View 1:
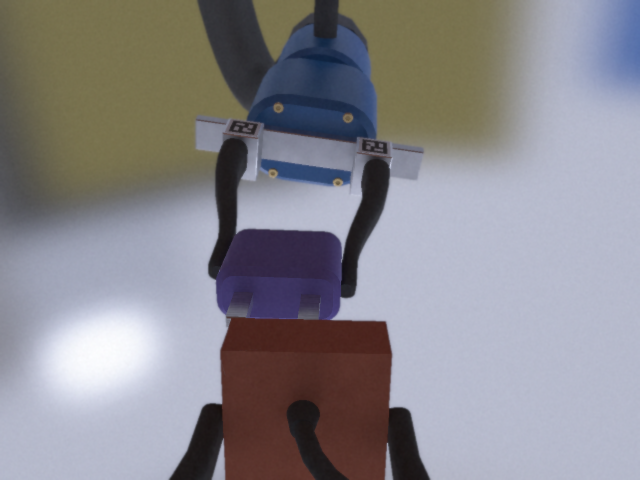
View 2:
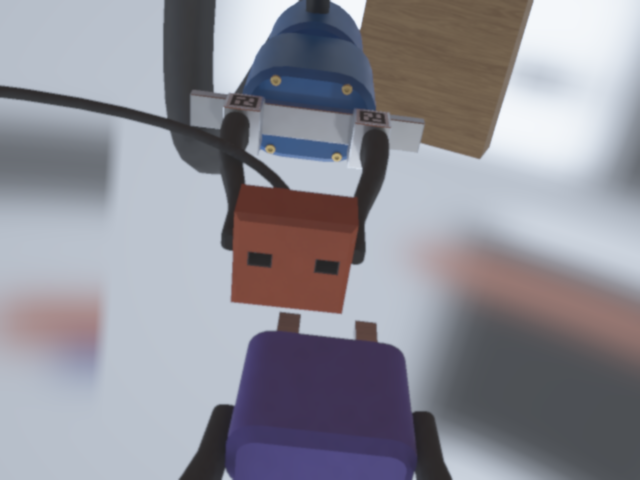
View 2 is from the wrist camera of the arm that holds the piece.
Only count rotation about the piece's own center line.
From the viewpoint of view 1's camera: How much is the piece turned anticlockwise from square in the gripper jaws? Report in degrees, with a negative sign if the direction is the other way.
6
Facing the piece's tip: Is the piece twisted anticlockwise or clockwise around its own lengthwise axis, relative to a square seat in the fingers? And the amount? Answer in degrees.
anticlockwise, 6°
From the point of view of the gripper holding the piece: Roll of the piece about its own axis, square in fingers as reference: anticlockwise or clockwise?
clockwise
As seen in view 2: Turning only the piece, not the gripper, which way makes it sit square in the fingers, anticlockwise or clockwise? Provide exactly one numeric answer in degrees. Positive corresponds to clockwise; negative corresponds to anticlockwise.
-6
